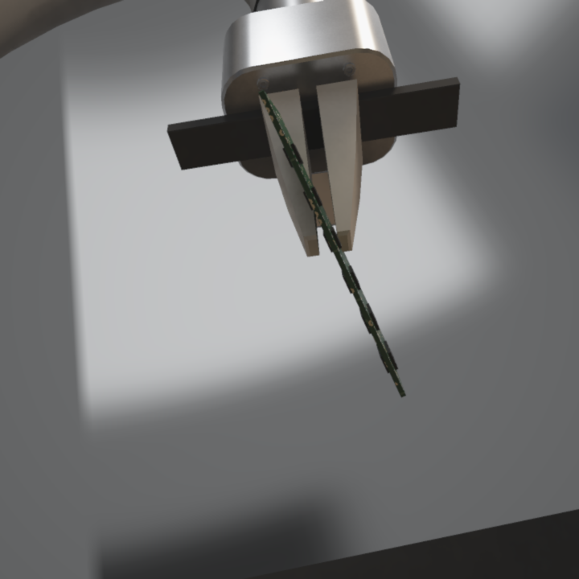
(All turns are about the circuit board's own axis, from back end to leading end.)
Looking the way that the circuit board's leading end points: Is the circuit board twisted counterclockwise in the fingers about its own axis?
No
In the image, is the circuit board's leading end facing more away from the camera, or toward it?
Toward
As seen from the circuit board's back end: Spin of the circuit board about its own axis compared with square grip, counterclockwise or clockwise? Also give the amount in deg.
17 degrees clockwise
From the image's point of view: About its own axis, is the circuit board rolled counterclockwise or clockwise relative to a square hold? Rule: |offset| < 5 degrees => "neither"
Counterclockwise
